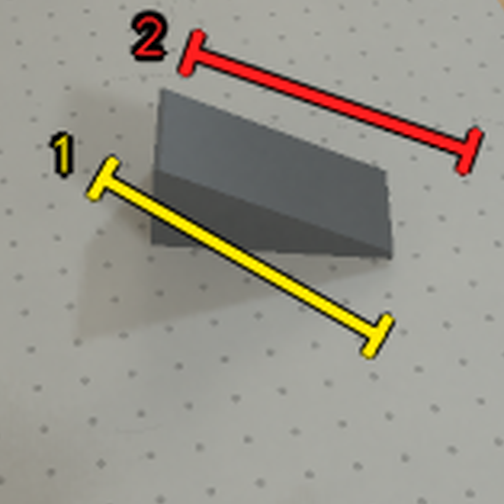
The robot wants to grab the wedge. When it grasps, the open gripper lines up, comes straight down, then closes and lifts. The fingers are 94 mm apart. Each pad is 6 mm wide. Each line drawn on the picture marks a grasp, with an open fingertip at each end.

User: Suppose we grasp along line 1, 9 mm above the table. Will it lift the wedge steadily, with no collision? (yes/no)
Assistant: no
